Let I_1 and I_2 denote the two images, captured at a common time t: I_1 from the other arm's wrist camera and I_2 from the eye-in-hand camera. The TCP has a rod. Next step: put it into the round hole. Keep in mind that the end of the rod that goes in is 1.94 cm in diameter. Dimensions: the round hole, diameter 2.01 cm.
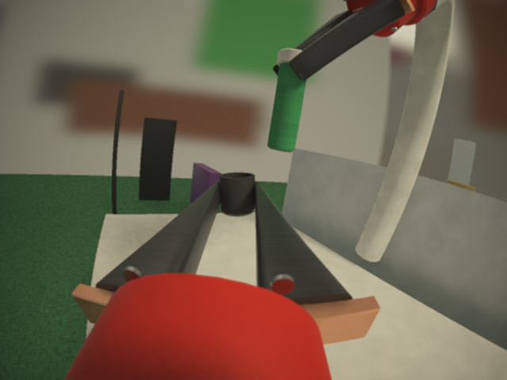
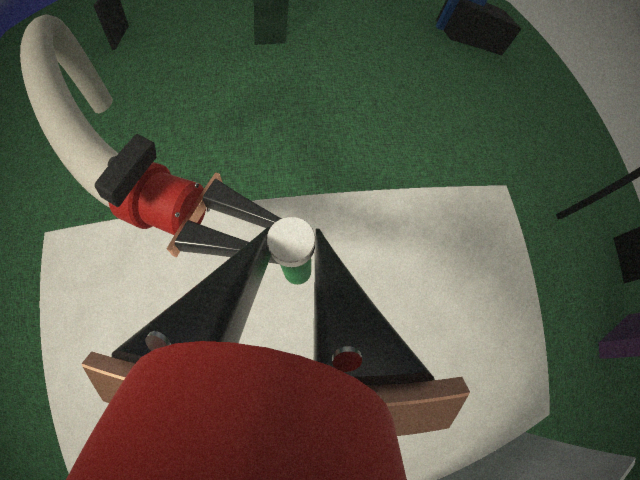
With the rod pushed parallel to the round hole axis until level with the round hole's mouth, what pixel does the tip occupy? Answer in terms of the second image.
[295, 278]
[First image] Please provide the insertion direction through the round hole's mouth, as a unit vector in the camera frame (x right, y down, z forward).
[0.00, 0.97, 0.24]
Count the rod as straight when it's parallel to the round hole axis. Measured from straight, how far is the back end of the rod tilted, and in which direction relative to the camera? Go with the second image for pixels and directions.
7°, toward the camera
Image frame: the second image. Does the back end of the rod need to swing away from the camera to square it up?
Yes
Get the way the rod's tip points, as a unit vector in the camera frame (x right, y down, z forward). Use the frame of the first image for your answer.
[-0.14, 0.93, 0.32]
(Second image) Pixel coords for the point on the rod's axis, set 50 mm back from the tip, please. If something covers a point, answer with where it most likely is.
[293, 250]
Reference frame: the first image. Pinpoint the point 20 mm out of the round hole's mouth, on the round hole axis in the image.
[236, 145]
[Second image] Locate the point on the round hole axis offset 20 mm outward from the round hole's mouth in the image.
[303, 231]
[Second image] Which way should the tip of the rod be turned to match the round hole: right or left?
Left
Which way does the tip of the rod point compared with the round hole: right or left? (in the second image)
Right
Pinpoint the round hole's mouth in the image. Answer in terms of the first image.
[237, 175]
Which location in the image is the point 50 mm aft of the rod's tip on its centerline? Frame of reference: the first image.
[292, 78]
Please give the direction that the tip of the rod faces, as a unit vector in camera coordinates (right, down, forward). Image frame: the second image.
[-0.03, 0.34, 0.94]
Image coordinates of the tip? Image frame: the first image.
[280, 149]
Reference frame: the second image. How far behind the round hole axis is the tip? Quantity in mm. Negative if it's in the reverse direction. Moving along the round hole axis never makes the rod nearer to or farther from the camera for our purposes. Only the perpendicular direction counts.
-30.4
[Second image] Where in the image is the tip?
[297, 271]
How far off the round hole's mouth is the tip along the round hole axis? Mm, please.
16.7 mm
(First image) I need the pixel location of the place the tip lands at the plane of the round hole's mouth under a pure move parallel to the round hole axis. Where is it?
[280, 173]
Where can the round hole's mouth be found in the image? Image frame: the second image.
[300, 243]
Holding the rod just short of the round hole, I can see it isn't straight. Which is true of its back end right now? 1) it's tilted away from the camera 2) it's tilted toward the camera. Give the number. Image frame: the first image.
2
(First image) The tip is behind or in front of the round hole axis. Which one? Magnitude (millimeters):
behind, 8.2 mm
